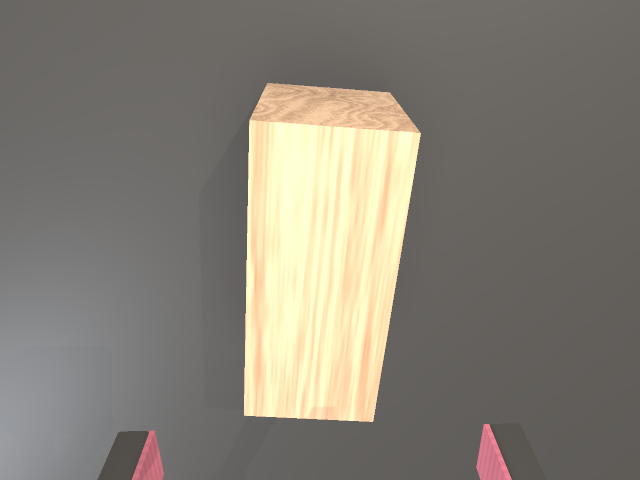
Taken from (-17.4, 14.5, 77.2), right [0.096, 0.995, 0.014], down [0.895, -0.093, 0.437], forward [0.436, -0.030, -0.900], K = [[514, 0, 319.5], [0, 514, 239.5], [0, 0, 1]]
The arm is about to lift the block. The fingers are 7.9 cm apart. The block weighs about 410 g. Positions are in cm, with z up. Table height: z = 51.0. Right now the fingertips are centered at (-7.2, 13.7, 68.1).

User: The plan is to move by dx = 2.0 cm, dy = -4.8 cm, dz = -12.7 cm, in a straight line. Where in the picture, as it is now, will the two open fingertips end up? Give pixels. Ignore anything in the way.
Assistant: (142, 279) and (304, 276)

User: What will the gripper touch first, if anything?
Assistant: The block

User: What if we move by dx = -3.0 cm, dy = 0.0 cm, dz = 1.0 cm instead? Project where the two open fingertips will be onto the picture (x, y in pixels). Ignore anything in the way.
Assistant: (112, 386) and (499, 379)

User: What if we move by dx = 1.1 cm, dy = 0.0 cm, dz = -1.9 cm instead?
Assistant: (186, 426) and (458, 421)

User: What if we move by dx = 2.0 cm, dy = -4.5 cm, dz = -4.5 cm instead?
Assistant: (78, 400) and (307, 395)

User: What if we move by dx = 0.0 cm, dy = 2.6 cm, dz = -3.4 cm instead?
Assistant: (274, 355) and (533, 350)

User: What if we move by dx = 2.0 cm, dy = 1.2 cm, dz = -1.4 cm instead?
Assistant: (230, 459) and (504, 454)

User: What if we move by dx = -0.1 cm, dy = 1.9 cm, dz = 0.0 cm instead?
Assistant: (234, 442) and (556, 436)
